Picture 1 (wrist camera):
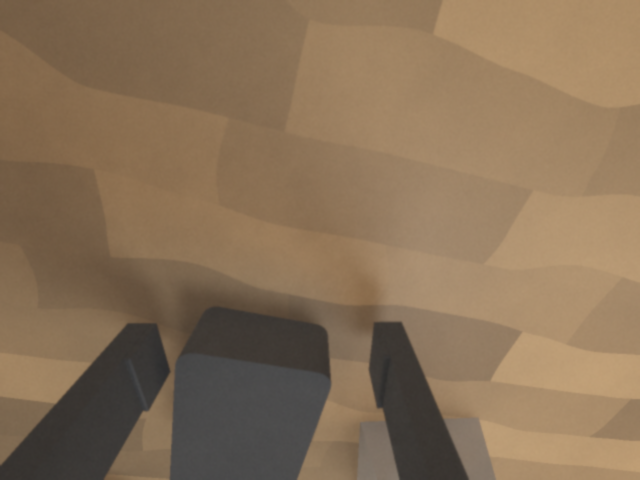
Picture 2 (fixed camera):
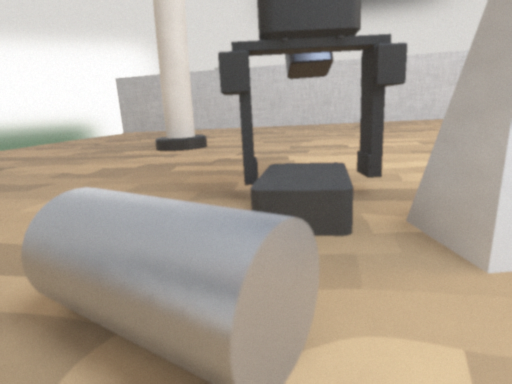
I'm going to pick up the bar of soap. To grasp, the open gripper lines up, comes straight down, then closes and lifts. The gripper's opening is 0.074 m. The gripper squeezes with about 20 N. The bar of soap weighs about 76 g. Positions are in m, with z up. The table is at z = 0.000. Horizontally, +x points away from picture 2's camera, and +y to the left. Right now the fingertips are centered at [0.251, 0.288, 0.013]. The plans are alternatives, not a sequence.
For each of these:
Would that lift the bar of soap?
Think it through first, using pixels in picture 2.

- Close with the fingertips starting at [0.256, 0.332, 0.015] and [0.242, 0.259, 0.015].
Open fingertips: [248, 176] and [354, 175]
Their height above the table: 0.015 m
Way in: clear.
The fingers overlap it by 0.008 m from their tips.
Width at the pads: 0.051 m
Once gripped, the pads press on it head-on.
Weight: about 76 g
Center of mass: [304, 192], 0.033 m horizontally from the middle of where it's gripped
The pads can hold that.
Answer: Yes

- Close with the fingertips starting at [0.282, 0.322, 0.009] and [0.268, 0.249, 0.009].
Open fingertips: [262, 176] and [357, 175]
Their height above the table: 0.009 m
Way in: clear.
Between the pads: nothing. They close 0.010 m to the side of it.
Answer: No

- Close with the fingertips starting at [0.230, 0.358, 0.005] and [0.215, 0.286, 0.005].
Open fingertips: [208, 201] and [322, 202]
Their height above the table: 0.005 m
Way in: a finger hits the bar of soap at [323, 177].
Answer: No

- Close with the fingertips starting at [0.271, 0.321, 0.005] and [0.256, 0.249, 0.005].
Open fingertips: [263, 184] and [363, 184]
Their height above the table: 0.005 m
Way in: clear.
The fingers overlap it by 0.018 m from their tips.
They only catch its edge, so the first finger pushes it aside.
Answer: No

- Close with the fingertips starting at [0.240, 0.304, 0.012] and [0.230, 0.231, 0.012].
Open fingertips: [288, 183] and [403, 181]
Their height above the table: 0.012 m
Way in: a finger hits the bar of soap at [288, 165].
Answer: No

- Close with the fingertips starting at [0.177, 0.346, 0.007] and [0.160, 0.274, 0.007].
Open fingertips: [218, 225] and [373, 231]
Their height above the table: 0.007 m
Way in: clear.
The fingers overlap it by 0.017 m from their tips.
They only catch its edge, so the first finger pushes it aside.
Answer: No

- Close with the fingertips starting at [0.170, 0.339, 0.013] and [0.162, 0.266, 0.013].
Open fingertips: [228, 217] and [389, 215]
Their height above the table: 0.013 m
Way in: clear.
The fingers overlap it by 0.010 m from their tips.
They only catch its edge, so the first finger pushes it aside.
Answer: No

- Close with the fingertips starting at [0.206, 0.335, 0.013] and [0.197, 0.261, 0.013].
Open fingertips: [241, 197] and [373, 194]
Their height above the table: 0.013 m
Way in: clear.
The fingers overlap it by 0.010 m from their tips.
Width at the pads: 0.052 m
Once gripped, the pads press on it head-on.
Weight: about 76 g
Center of mass: [304, 192], 0.014 m horizontally from the middle of where it's gripped
The pads can hold that.
Answer: Yes
